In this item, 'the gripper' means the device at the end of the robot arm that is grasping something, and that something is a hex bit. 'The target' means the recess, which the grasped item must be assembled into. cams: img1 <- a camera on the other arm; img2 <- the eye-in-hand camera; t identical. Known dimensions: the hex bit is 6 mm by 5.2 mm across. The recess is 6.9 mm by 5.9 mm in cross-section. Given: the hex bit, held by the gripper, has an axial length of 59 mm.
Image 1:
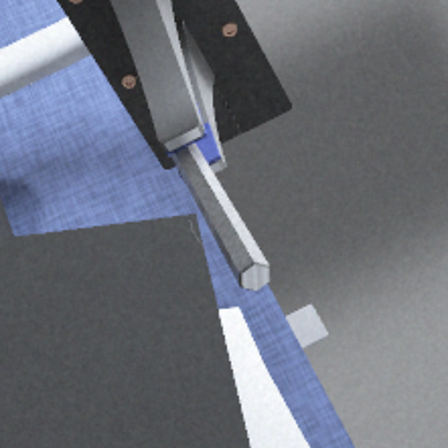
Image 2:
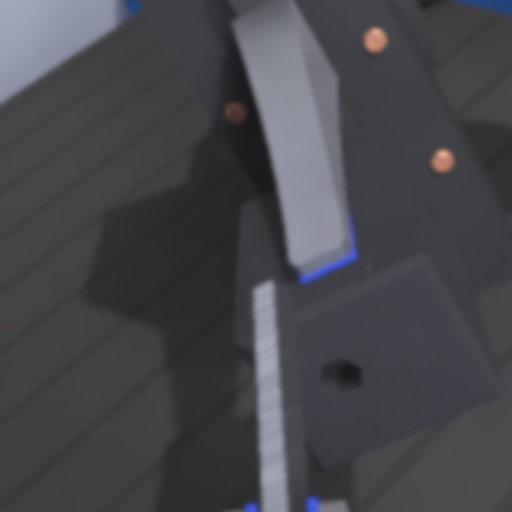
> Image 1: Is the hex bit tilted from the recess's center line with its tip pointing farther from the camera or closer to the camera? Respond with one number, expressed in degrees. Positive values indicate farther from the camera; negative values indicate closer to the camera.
-1.5
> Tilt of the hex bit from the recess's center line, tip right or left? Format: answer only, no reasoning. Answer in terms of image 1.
Right
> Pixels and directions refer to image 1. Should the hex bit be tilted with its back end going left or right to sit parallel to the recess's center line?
Right
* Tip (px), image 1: [255, 277]
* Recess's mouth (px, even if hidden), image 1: [124, 331]
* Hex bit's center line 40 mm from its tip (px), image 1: [187, 157]
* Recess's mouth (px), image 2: [341, 377]
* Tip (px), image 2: [272, 295]
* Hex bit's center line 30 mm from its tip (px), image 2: [284, 473]
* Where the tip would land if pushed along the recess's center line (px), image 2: [272, 266]
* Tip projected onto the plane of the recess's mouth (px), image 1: [266, 312]
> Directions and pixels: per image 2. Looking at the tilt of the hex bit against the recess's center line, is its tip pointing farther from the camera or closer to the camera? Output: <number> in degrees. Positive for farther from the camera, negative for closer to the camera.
-8.6
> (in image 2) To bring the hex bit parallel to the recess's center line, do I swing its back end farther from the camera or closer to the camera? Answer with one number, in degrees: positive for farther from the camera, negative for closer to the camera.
-8.6
